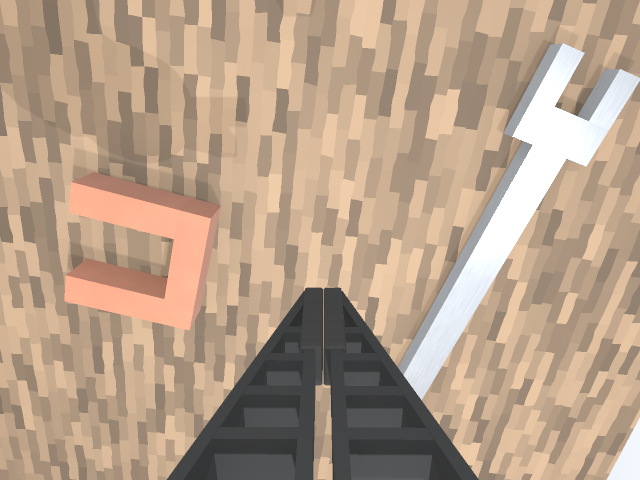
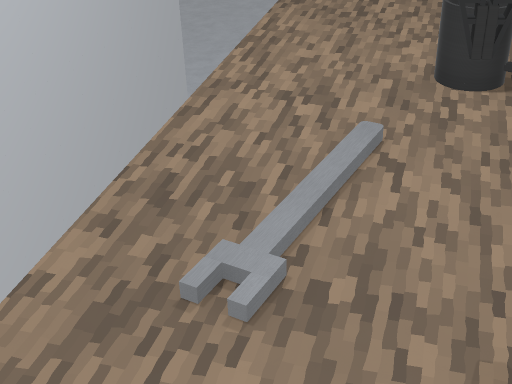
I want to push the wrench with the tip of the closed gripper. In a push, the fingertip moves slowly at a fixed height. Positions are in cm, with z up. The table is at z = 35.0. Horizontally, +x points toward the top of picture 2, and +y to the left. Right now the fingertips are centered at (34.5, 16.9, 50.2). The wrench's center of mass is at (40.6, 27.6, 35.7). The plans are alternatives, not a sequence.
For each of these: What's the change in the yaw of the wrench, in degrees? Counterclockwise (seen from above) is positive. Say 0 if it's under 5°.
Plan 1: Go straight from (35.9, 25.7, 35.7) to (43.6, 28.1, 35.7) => 0
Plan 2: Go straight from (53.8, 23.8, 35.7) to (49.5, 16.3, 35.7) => -21
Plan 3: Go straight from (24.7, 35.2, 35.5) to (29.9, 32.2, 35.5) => 0
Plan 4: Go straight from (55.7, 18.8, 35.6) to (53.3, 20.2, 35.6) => 0
